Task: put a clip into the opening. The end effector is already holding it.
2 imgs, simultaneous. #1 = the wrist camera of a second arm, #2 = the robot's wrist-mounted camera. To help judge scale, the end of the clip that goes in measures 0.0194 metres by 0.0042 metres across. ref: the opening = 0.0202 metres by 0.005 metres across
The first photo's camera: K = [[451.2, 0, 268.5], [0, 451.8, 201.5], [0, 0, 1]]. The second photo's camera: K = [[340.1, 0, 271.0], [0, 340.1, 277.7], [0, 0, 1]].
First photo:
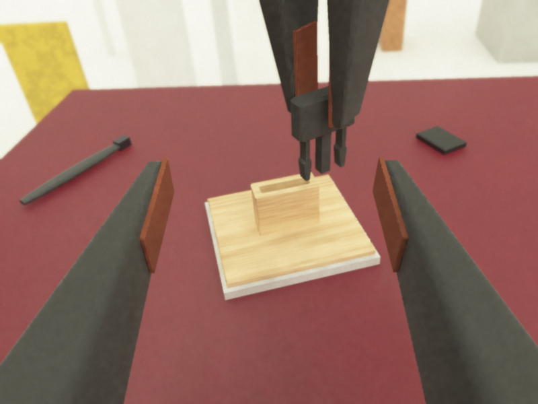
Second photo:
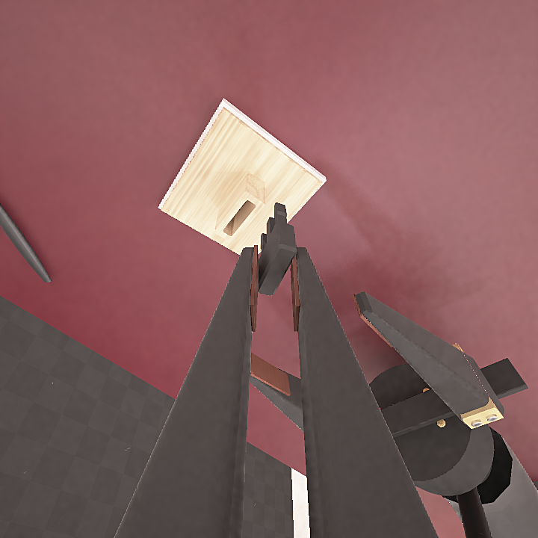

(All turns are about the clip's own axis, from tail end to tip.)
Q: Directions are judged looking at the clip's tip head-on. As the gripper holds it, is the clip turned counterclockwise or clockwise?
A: Counterclockwise
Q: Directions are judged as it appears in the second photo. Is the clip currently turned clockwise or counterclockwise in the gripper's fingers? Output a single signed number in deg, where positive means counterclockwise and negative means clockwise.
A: -22
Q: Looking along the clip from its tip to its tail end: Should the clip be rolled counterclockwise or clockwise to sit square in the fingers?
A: Clockwise
